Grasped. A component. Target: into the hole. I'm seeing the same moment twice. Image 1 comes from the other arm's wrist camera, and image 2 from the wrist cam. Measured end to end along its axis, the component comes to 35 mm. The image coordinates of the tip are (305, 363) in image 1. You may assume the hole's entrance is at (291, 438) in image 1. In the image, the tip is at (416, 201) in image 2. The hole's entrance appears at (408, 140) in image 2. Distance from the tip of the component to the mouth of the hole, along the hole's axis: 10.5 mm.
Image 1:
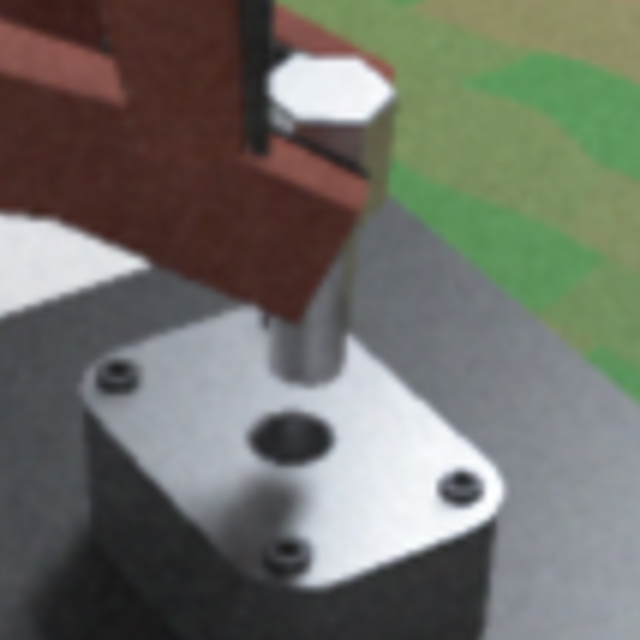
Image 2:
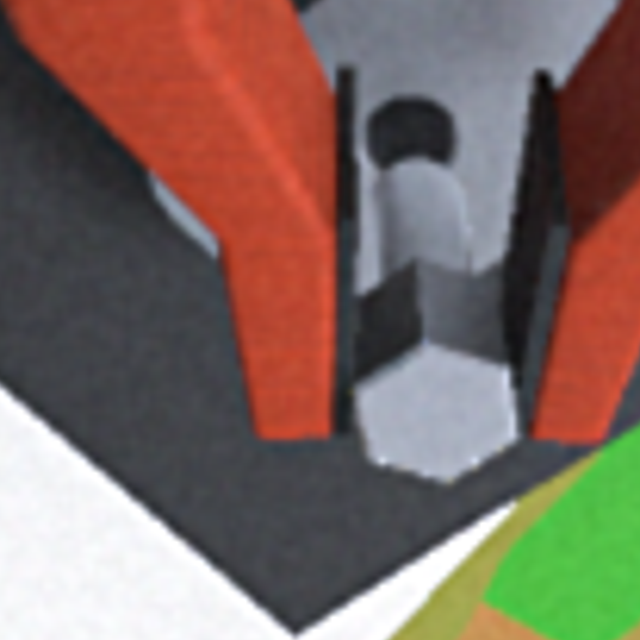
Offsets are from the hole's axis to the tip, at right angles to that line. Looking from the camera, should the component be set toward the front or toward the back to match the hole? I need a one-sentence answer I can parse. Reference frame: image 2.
It should be set toward the front.
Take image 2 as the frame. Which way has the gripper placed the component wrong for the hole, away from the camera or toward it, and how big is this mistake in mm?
Away from the camera, 1.5 mm.
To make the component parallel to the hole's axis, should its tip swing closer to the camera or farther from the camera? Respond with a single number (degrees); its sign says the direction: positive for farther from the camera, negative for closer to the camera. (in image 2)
3
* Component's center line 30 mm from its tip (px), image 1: (324, 127)
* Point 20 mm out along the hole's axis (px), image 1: (293, 293)
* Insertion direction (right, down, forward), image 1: [-0.02, 0.69, 0.72]
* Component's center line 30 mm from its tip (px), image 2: (433, 384)
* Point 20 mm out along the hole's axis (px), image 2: (418, 235)
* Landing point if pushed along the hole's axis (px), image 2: (411, 153)
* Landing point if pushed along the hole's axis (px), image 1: (303, 437)
